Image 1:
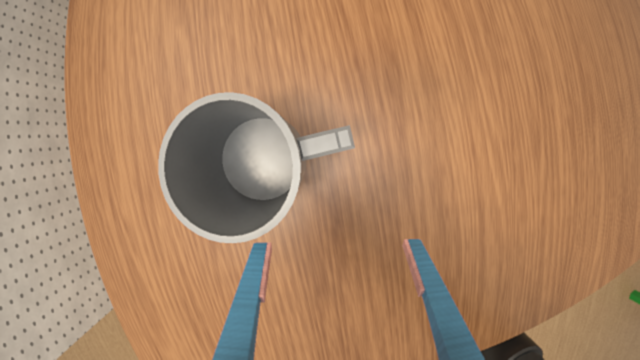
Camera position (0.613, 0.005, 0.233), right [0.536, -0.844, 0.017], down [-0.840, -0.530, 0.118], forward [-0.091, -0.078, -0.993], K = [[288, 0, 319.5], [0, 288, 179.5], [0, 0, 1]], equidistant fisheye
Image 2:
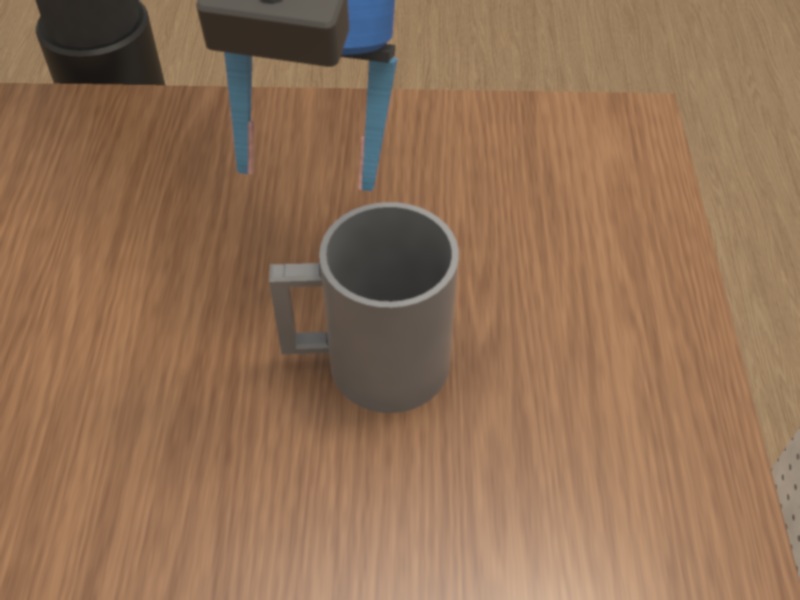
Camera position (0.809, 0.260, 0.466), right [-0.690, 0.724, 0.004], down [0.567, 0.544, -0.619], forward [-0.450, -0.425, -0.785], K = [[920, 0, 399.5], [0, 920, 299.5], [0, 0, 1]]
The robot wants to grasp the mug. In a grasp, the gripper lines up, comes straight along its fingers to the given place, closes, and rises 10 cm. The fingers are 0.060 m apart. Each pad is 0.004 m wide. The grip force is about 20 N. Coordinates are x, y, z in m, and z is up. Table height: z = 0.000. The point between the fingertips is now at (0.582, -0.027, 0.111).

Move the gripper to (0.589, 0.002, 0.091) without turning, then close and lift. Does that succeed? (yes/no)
yes

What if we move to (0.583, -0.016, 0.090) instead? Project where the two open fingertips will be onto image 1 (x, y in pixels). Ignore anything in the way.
(260, 219) and (376, 217)

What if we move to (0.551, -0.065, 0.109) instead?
(308, 328) and (421, 321)
